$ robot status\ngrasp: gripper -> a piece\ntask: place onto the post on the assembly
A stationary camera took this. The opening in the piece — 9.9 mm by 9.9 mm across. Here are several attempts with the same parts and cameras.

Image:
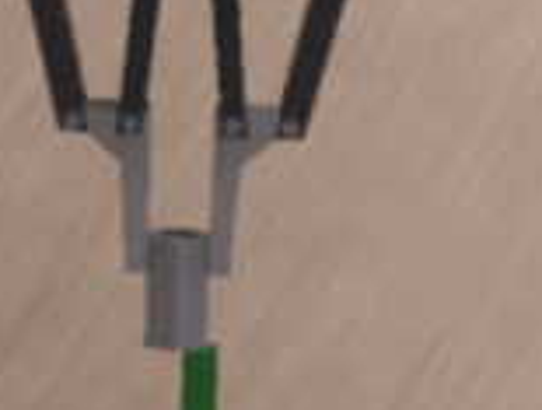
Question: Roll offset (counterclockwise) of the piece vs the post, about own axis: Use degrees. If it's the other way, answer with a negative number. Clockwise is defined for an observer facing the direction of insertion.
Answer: 4

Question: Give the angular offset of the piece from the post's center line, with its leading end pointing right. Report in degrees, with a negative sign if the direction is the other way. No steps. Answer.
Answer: 0
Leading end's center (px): (175, 344)
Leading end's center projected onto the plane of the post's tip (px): (175, 345)

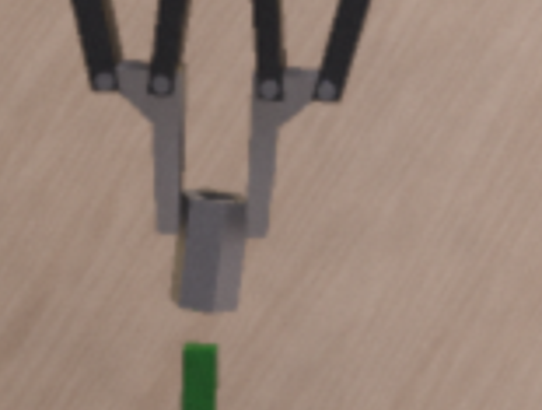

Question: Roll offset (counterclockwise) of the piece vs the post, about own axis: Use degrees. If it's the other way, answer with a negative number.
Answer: 20

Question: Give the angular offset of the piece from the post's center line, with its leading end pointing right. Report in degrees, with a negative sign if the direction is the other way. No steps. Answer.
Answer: -5
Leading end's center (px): (203, 305)
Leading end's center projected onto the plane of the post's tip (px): (202, 340)

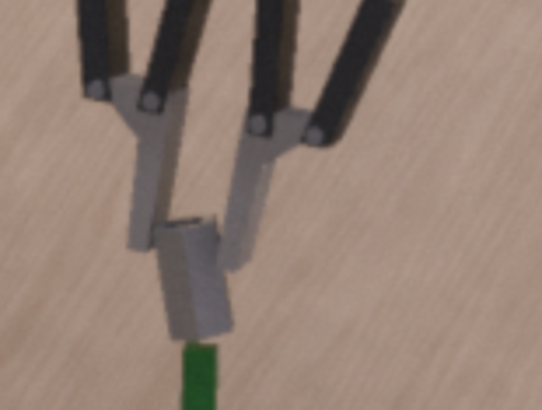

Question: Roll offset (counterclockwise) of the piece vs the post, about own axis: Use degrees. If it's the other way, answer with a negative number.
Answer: 0

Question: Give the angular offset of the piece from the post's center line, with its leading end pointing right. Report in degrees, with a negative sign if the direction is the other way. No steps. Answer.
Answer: 11
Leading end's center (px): (202, 332)
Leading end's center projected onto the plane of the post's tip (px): (201, 348)

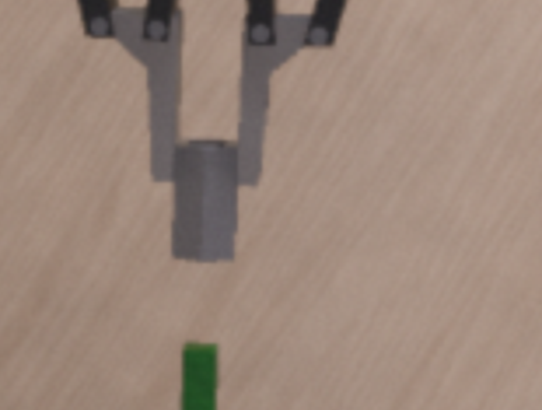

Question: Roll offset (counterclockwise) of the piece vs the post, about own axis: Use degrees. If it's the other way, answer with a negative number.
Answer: 0

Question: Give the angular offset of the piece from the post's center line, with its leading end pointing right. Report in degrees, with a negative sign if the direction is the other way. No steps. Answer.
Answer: 0
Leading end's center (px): (203, 256)
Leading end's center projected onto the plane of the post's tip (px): (200, 346)

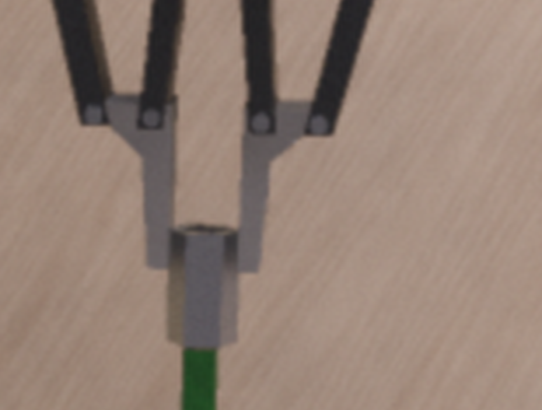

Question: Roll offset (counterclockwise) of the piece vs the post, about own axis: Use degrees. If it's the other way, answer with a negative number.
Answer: -26

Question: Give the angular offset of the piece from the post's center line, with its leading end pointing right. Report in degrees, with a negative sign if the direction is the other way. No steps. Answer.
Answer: 0
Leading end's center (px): (201, 341)
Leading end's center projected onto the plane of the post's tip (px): (201, 350)

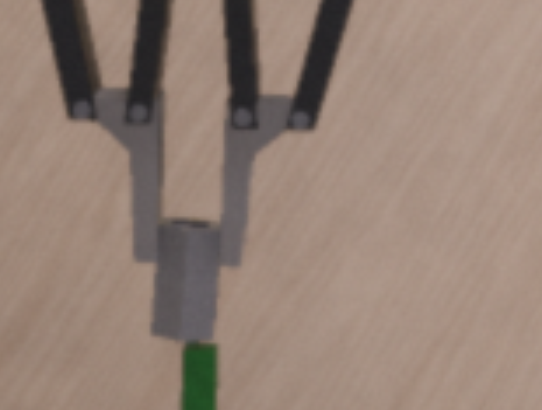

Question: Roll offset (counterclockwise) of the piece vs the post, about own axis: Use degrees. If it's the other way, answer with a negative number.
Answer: 0

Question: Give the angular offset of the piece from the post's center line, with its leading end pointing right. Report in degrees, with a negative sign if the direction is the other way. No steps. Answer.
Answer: -3
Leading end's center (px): (182, 334)
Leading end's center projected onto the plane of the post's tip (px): (182, 345)

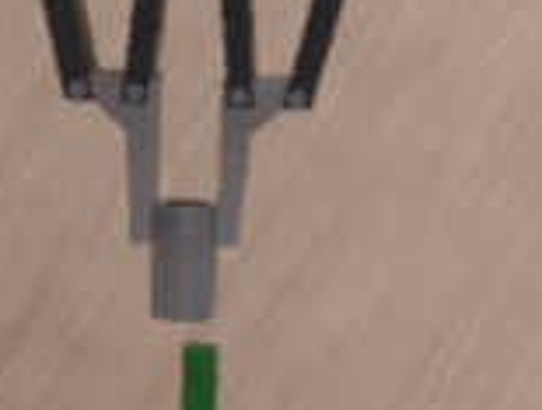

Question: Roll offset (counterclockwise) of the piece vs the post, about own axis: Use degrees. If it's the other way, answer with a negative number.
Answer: -4

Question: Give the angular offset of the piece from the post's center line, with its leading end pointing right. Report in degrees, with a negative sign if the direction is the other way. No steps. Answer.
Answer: 0
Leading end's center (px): (183, 315)
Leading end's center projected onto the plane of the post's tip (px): (182, 346)

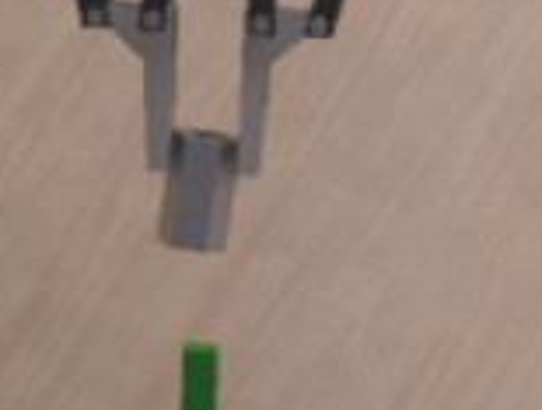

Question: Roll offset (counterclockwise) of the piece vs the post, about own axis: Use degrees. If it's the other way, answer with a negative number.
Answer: 28

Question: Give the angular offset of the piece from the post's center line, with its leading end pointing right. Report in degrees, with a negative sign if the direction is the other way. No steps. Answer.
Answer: -7
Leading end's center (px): (190, 245)
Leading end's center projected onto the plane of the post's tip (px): (187, 338)
